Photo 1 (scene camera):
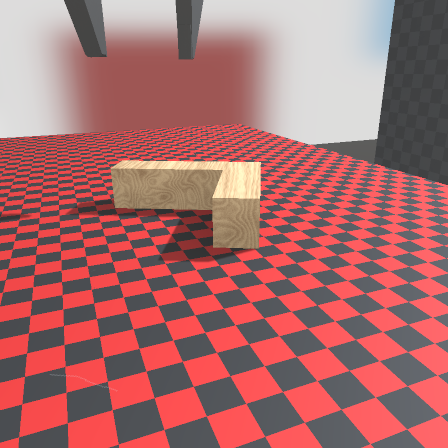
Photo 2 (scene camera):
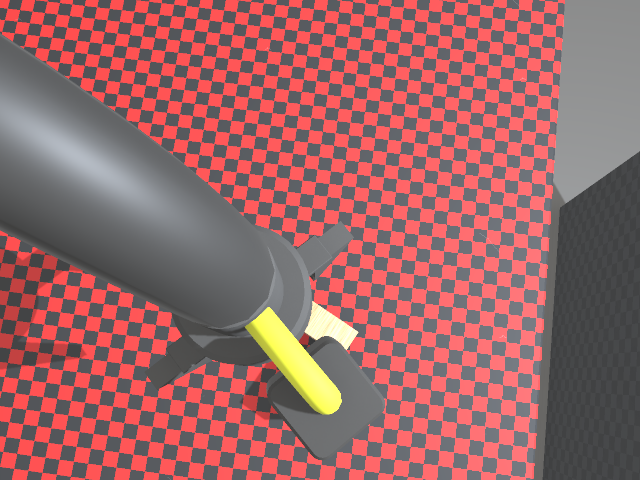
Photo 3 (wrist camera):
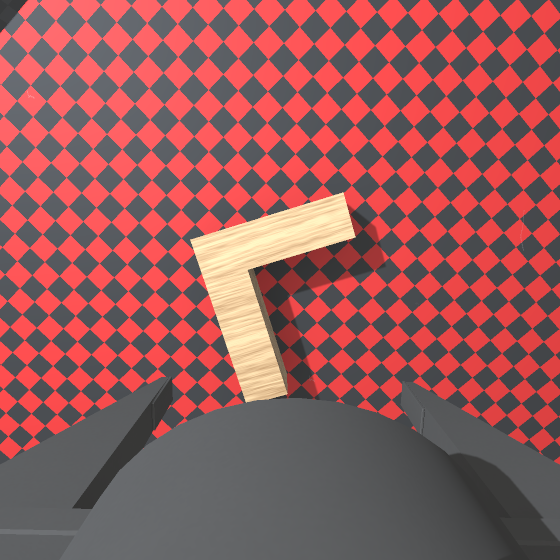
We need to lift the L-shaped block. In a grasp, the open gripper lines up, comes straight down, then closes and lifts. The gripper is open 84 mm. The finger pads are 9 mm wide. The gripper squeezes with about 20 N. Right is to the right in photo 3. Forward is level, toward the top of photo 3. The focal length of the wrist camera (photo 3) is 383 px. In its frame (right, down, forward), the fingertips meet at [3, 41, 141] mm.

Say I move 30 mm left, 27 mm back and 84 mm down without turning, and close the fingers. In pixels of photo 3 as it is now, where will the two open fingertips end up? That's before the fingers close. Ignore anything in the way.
[165, 367] and [305, 370]

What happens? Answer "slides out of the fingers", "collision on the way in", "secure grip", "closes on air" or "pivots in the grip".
secure grip
